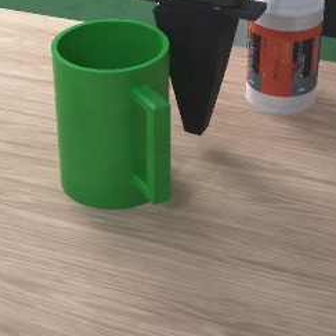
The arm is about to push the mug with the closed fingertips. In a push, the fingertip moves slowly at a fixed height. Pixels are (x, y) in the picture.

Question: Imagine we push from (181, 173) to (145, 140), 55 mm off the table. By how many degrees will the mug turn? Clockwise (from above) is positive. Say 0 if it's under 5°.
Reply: 0
